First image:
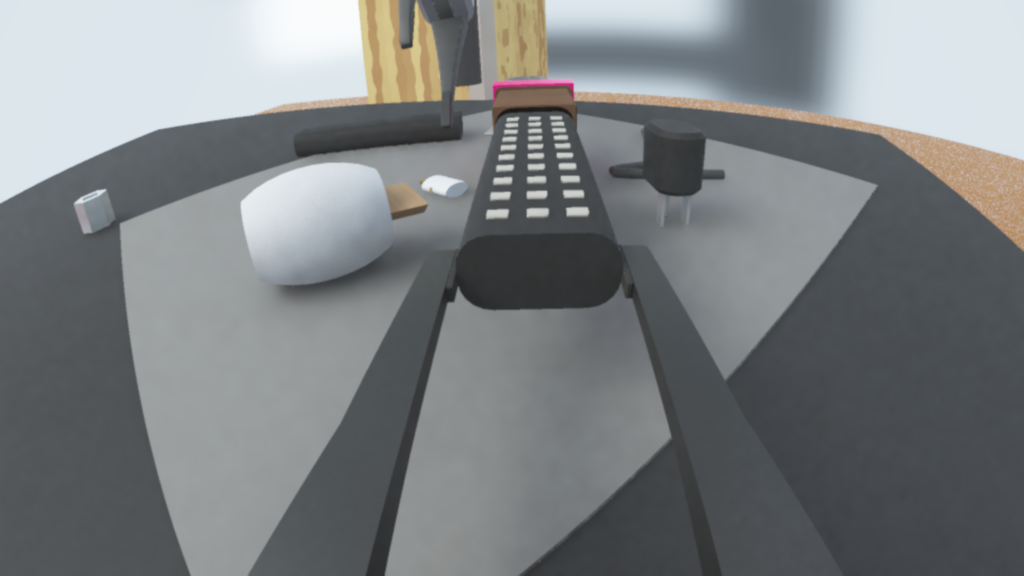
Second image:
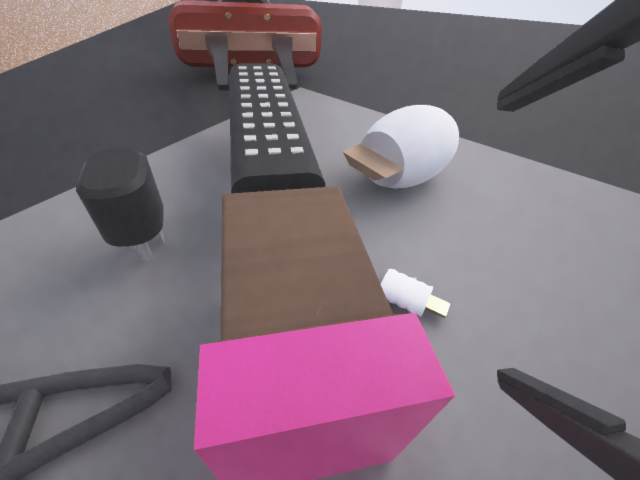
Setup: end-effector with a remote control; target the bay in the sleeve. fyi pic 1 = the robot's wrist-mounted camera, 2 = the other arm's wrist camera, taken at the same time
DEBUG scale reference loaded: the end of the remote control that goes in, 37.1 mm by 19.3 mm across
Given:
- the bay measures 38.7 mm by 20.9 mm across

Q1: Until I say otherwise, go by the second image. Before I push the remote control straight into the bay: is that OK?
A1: Yes. It's lined up and straight, so guide it straight in.

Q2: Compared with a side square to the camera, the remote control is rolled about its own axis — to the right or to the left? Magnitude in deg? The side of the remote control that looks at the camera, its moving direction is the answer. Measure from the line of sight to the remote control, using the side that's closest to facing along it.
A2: right, 8°
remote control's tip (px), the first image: [535, 132]
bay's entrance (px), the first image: [535, 127]
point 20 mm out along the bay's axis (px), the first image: [535, 137]
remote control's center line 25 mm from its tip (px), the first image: [535, 145]
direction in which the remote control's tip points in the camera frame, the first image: [0.03, -0.51, 0.86]
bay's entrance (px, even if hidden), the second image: [283, 215]
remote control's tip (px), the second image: [279, 195]
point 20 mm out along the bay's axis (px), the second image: [277, 184]
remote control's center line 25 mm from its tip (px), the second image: [273, 162]
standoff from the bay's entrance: 12 mm
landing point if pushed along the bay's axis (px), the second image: [283, 214]
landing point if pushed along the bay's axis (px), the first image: [534, 126]

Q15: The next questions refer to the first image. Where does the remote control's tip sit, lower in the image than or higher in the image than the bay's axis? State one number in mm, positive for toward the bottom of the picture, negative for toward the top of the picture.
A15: 0

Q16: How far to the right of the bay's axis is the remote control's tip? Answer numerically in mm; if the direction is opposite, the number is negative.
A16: 0
